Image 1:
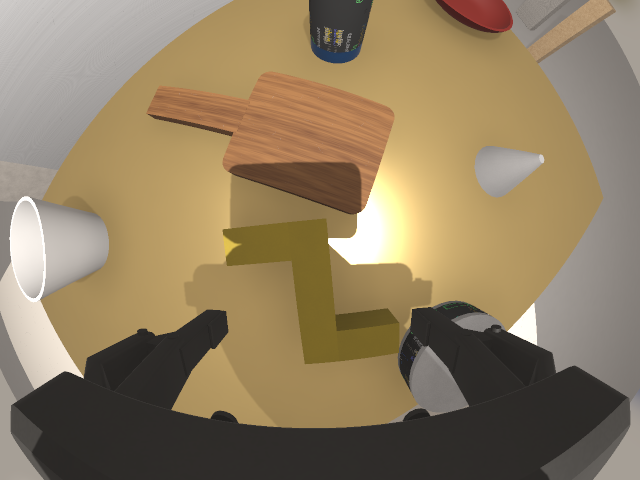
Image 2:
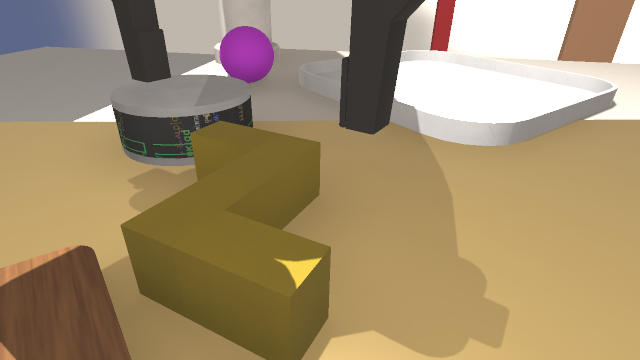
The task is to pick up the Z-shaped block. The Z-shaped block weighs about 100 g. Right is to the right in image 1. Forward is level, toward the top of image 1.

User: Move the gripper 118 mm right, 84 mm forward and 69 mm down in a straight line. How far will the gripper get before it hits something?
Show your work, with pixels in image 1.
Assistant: Path of the gripper's tip: (319, 324) to (462, 182)
Height above the table: 59 mm to -10 mm
After 69 mm, a finger hits the Z-shaped block at (323, 255).
Answer: About 69 mm
